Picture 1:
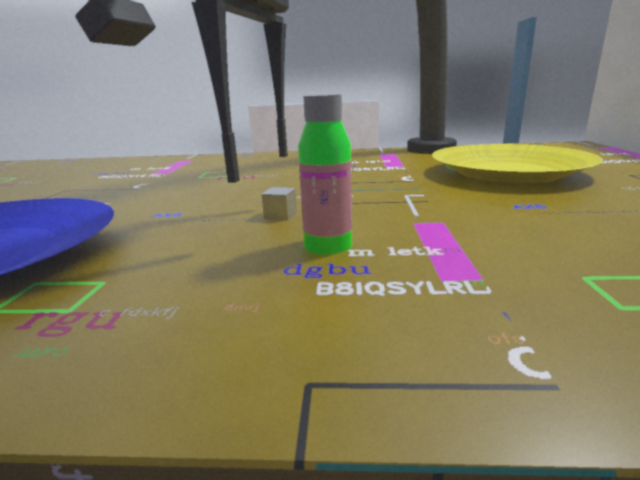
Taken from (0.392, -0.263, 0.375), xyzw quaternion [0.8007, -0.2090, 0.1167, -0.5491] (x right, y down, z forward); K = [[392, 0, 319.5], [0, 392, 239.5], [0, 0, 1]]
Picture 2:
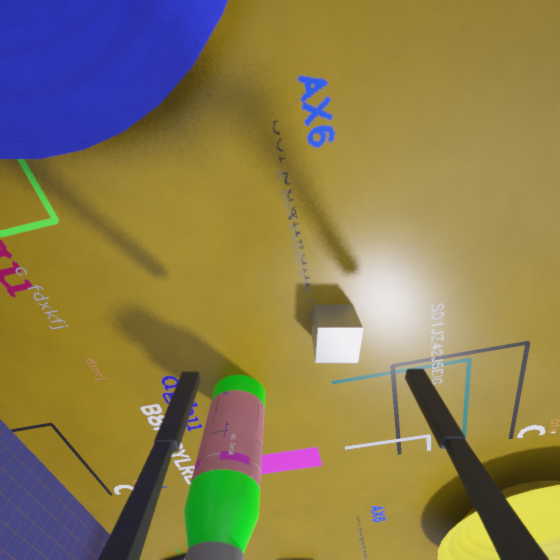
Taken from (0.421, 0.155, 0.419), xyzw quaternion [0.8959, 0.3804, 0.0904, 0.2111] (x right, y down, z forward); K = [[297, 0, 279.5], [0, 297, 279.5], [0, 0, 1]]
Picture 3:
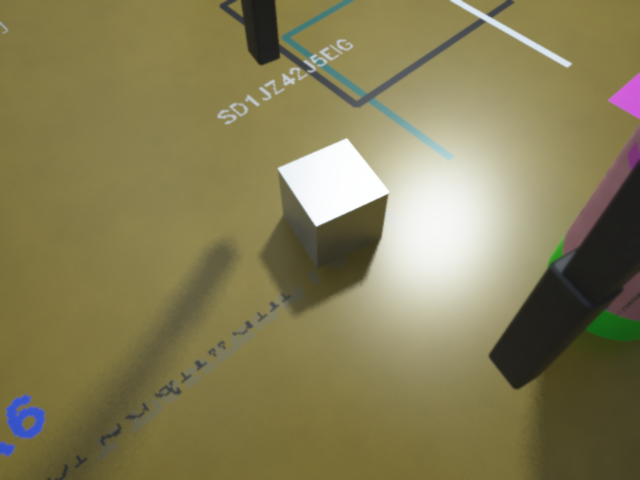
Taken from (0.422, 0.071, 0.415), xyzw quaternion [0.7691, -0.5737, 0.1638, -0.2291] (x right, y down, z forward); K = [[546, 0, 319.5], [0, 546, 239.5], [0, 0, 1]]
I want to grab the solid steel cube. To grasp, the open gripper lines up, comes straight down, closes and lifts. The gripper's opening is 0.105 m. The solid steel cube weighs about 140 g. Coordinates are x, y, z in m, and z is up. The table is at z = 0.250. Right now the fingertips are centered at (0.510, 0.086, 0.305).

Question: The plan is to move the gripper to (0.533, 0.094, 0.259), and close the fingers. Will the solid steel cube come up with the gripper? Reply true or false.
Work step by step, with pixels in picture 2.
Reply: Open fingertips: (251, 338) and (408, 335)
Their height above the table: 0.009 m
Way in: clear.
The fingers overlap it by 0.017 m from their tips.
Width at the pads: 0.025 m
Once gripped, the pads press on it head-on.
Weight: about 140 g
Center of mass: (335, 332), 0.007 m horizontally from the middle of where it's gripped
The pads can hold that.
Answer: true

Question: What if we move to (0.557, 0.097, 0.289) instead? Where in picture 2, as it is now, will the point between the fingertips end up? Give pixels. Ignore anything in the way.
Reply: (366, 387)

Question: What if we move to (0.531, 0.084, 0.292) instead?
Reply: (321, 379)

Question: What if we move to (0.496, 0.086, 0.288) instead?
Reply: (282, 338)

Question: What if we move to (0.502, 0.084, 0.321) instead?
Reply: (290, 392)

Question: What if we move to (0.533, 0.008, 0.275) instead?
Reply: (238, 419)

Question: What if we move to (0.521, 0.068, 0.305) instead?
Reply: (290, 403)
